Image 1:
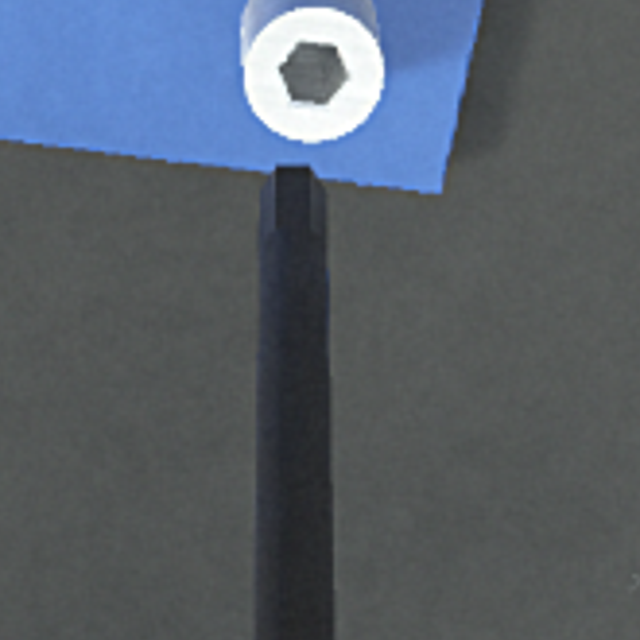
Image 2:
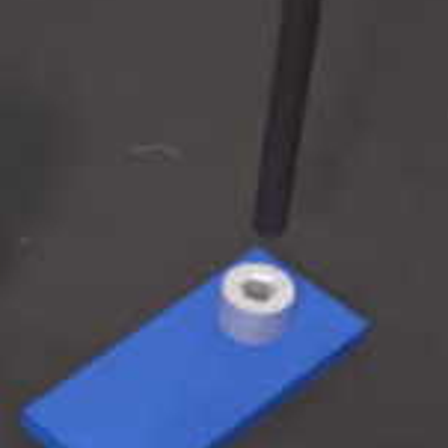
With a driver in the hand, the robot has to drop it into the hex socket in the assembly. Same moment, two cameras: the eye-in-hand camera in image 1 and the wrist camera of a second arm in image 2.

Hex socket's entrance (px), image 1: x=313, y=75
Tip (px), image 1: x=293, y=190
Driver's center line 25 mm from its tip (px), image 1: x=293, y=367
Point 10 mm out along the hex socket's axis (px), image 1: x=320, y=138
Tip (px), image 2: x=269, y=228
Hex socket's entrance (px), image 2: x=258, y=288
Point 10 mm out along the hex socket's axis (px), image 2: x=267, y=245
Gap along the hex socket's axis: 16 mm
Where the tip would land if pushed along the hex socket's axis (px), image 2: x=255, y=298
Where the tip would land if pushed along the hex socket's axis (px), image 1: x=284, y=86

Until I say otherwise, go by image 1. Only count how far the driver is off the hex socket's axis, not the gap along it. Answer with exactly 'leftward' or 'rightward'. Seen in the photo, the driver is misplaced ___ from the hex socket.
leftward

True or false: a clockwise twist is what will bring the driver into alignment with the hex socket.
True

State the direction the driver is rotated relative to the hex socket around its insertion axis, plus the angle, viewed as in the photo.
counterclockwise, 9°

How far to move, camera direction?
1 mm toward the camera.

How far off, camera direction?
1 mm too far from the camera.

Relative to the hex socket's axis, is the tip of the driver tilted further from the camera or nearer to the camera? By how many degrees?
1 degree further

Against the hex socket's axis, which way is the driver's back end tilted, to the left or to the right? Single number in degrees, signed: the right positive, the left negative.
-3

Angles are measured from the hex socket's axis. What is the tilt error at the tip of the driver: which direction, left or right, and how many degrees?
Right, 3°
